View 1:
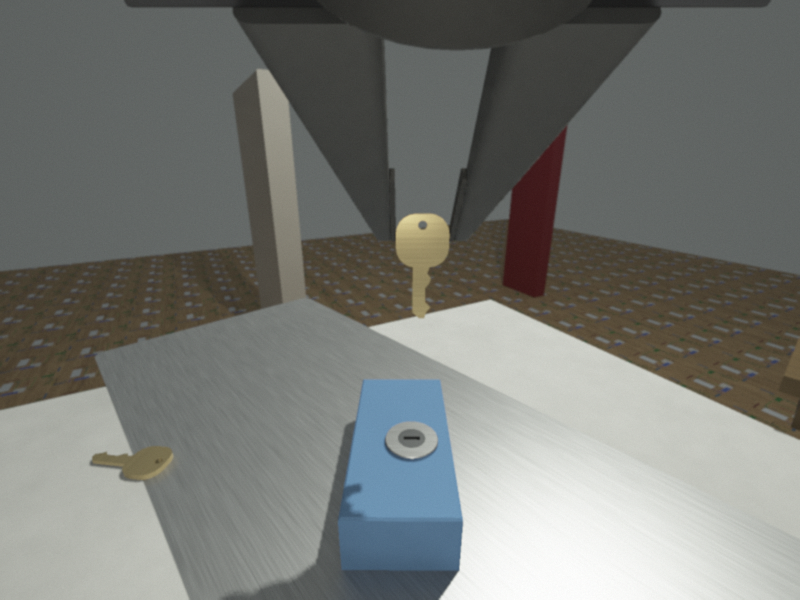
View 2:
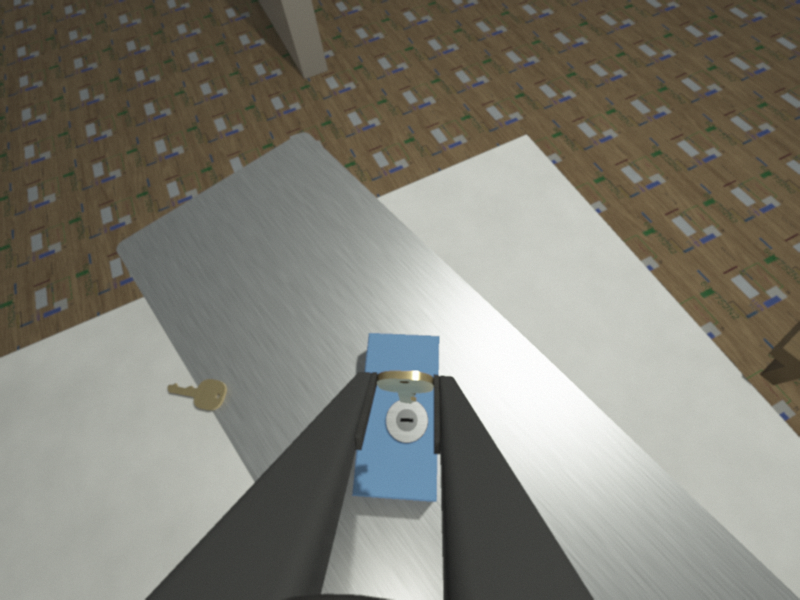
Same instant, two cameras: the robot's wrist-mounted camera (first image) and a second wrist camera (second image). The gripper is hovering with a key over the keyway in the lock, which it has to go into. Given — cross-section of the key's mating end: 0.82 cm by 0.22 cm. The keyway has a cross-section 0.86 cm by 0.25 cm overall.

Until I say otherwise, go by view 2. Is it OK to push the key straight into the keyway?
No. Swing the key's back end 2° toward the bottom of the picture, pivoting on its lower end. Move the key 3.9 mm to the left. Then guide it straight in.
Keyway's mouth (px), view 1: (411, 438)
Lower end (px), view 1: (421, 317)
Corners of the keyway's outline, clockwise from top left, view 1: (403, 436), (419, 436), (419, 439), (403, 439)
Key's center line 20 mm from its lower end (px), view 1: (422, 275)
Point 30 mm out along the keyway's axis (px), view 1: (412, 388)
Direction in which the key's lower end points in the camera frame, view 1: [0.01, 0.95, 0.31]
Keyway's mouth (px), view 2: (406, 420)
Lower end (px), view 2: (409, 401)
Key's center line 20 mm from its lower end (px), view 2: (407, 391)
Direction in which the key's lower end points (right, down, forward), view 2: [0.06, 0.46, 0.89]
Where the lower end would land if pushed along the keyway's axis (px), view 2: (412, 420)
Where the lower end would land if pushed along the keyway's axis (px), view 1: (419, 437)

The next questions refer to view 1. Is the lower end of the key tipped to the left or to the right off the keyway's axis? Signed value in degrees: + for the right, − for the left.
+1
